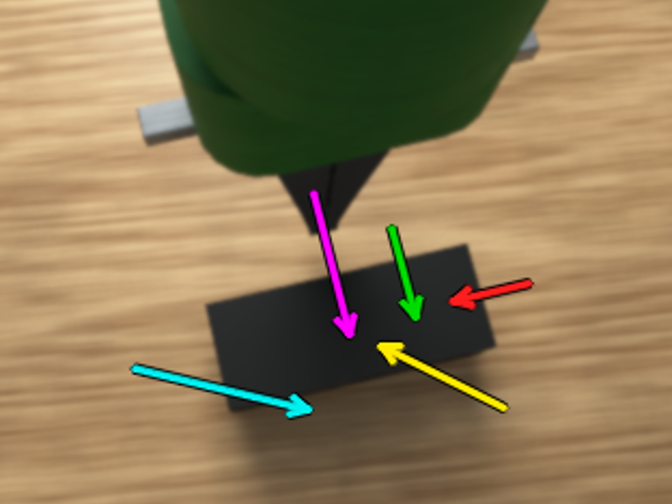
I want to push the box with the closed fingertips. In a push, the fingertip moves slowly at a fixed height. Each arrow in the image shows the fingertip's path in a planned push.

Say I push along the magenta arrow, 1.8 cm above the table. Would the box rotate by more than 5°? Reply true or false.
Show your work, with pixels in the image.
The push goes from [313, 193] to [349, 334].
In the image, it goes mostly down.
The center of mass is at [347, 330].
The push's line passes through the center of mass.
Pushing down, through the center of mass, slides it with almost no turn.
Answer: false
